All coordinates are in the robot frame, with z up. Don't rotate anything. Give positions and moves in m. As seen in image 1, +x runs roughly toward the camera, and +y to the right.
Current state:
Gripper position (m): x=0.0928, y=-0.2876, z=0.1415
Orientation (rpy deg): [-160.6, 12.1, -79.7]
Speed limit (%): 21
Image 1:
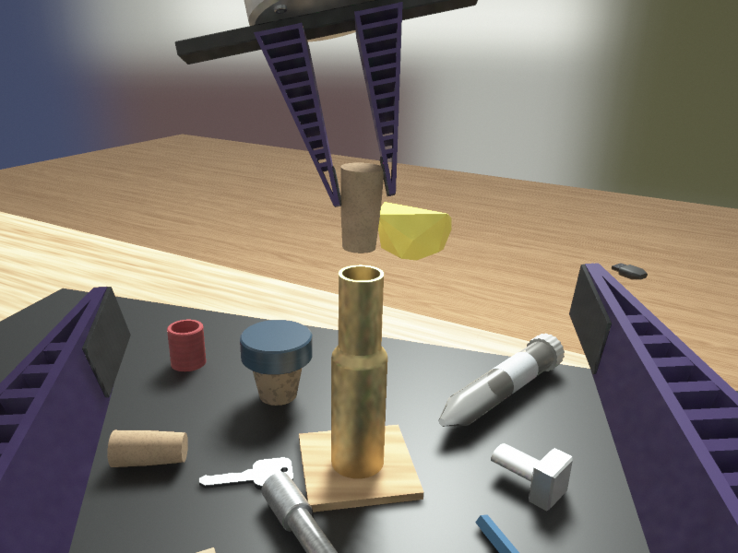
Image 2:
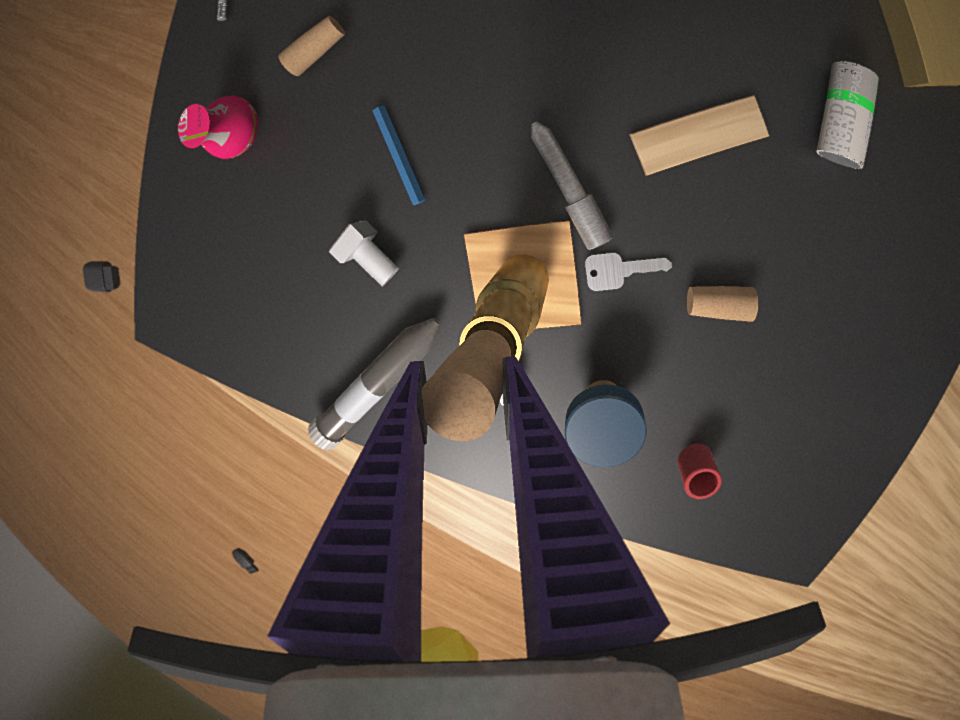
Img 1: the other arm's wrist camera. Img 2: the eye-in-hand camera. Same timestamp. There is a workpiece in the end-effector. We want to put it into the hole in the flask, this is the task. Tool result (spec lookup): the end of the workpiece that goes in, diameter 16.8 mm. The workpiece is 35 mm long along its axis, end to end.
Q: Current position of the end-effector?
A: x=0.0928, y=-0.2876, z=0.1415
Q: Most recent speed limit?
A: 21%
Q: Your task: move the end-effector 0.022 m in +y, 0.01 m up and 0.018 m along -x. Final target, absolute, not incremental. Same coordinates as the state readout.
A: x=0.0748, y=-0.2656, z=0.1515
